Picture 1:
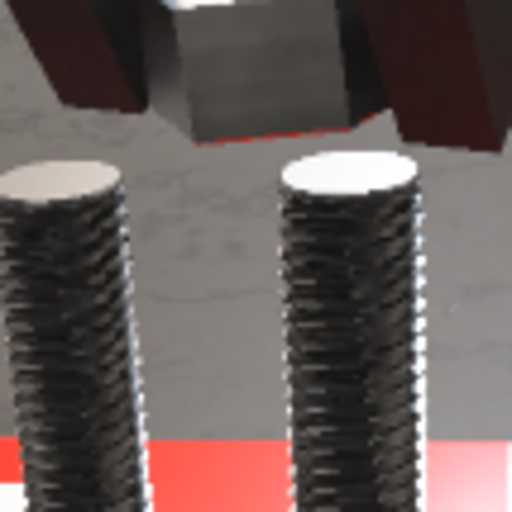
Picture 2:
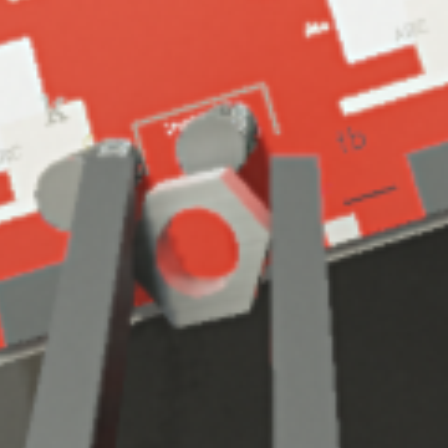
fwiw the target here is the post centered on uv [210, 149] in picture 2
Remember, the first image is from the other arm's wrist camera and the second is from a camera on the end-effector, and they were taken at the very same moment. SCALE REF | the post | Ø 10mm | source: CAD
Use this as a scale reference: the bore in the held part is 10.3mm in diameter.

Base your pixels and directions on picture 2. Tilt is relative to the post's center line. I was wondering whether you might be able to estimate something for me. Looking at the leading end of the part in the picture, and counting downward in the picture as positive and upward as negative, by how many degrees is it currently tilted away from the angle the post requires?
-3°
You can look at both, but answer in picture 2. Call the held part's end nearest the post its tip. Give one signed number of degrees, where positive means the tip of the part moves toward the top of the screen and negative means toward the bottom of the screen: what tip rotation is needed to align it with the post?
-3
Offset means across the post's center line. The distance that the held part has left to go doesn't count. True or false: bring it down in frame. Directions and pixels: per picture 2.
False
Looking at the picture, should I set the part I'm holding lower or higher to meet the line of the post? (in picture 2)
higher
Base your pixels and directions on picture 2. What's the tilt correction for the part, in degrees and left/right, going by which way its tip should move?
4° left
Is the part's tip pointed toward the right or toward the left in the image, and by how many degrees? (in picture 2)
Toward the right, 4°
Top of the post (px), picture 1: (348, 171)
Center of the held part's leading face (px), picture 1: (294, 98)
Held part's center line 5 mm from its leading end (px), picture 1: (283, 19)
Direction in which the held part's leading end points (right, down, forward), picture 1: [0.20, 0.88, 0.43]
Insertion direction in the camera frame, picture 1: [0.11, 0.89, 0.43]
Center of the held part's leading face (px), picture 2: (209, 237)
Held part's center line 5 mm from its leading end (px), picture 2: (202, 245)
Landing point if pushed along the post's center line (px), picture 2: (214, 227)
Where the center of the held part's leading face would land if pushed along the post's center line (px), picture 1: (299, 221)
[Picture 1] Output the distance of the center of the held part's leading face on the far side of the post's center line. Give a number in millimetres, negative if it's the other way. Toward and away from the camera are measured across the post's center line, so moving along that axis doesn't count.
-10
